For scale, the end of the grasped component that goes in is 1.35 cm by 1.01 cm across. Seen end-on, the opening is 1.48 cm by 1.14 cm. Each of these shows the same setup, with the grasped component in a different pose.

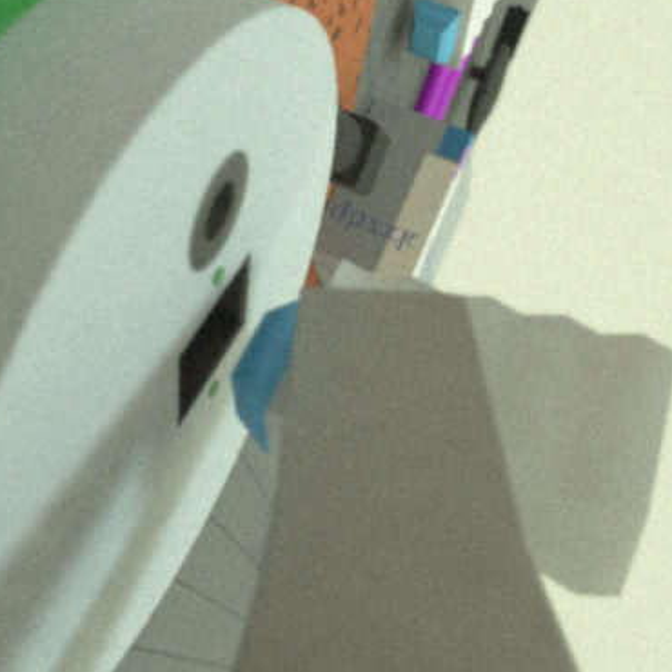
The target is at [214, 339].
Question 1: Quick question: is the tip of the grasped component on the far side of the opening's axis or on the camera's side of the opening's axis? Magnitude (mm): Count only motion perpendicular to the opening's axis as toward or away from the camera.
Far side, 1.5 mm
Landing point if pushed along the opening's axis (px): [214, 348]

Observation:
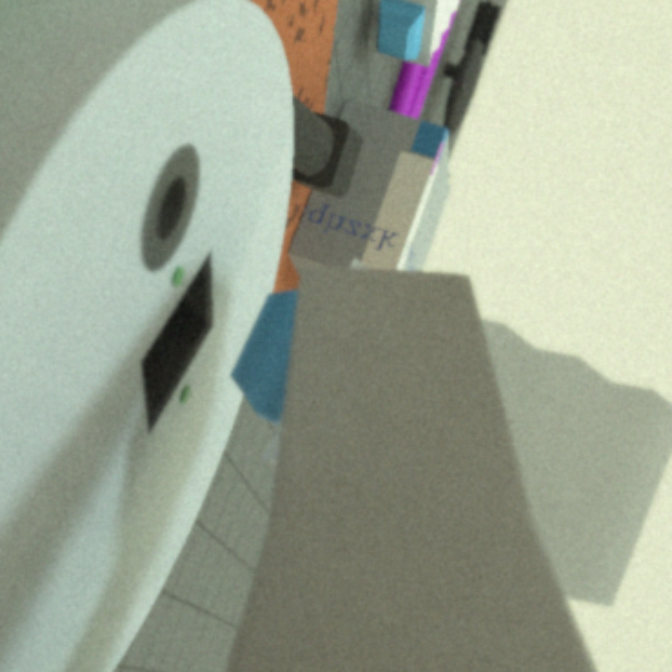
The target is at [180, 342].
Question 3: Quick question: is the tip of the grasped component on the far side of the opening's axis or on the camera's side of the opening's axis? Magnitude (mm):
Far side, 0.9 mm
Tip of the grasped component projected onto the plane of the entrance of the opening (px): [191, 318]

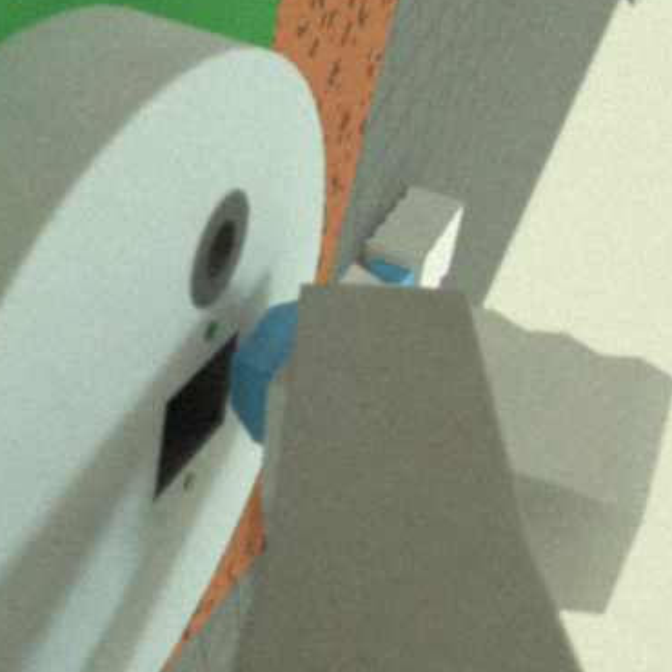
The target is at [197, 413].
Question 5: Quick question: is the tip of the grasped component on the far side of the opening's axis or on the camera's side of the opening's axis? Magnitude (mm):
Far side, 2.9 mm
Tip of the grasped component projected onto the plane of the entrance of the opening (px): [232, 348]

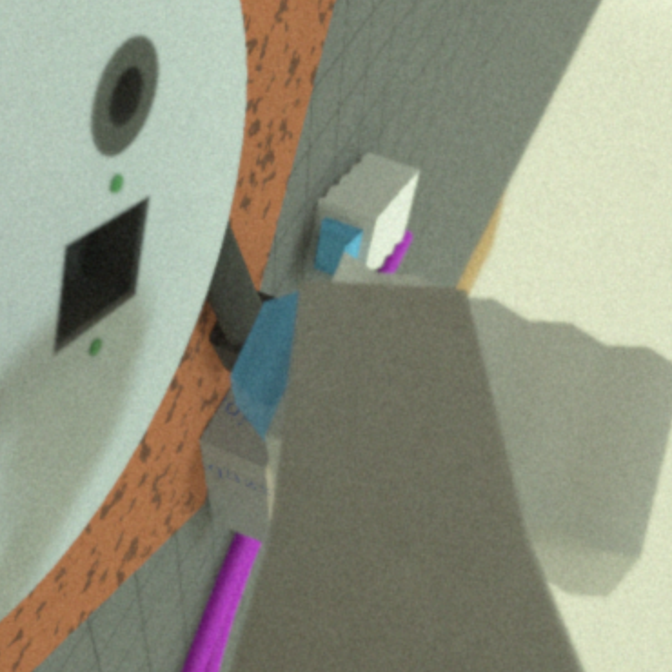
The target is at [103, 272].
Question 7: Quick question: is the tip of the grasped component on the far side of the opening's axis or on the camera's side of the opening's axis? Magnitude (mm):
Far side, 5.2 mm
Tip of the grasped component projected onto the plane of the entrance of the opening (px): [114, 300]

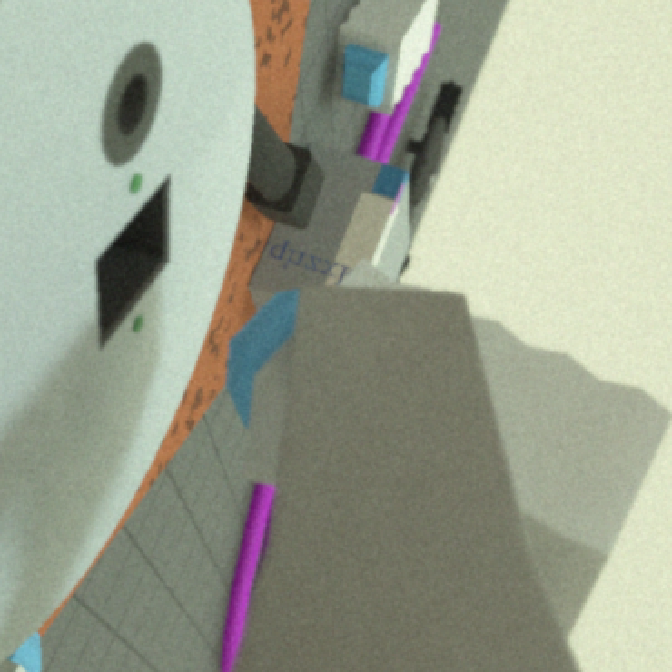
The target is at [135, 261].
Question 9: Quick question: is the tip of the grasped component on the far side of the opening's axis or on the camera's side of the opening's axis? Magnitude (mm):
Far side, 4.1 mm
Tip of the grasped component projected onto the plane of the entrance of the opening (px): [136, 300]

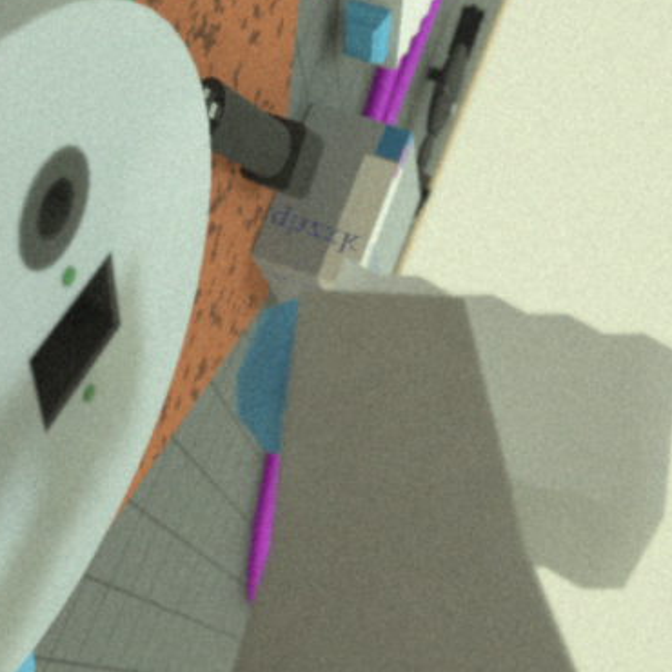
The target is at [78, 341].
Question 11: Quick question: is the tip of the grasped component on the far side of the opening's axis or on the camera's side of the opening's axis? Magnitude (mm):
Far side, 2.9 mm
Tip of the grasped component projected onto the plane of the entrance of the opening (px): [102, 309]

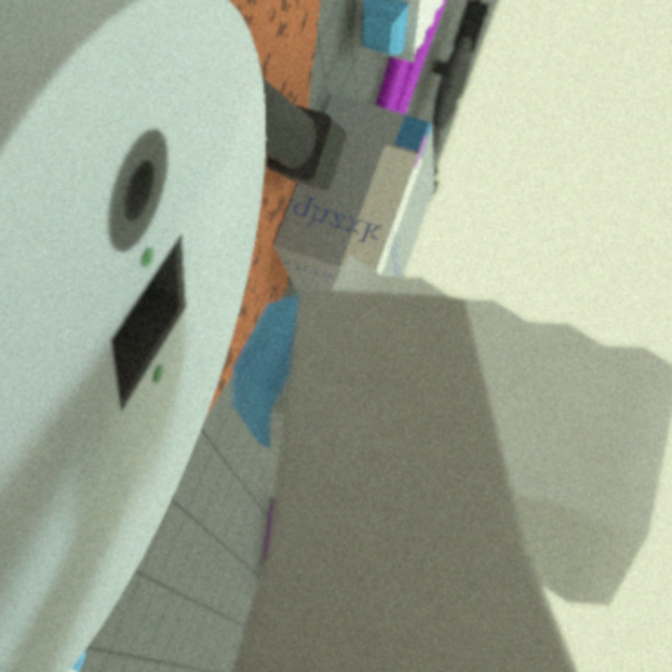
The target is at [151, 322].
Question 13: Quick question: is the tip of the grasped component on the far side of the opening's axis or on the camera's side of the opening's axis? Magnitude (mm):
0.0 mm
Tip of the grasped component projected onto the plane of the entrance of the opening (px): [151, 322]

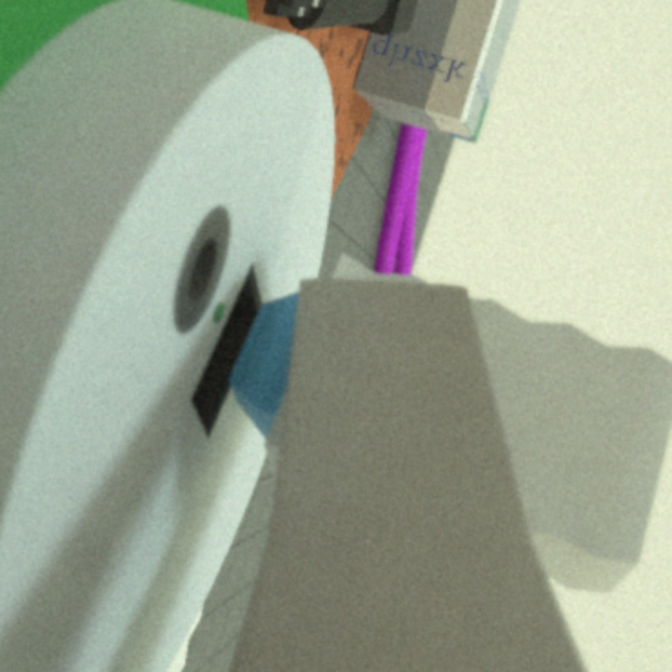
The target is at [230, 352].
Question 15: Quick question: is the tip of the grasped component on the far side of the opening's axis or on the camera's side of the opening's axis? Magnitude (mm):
Far side, 0.2 mm
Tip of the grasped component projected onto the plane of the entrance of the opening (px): [231, 347]
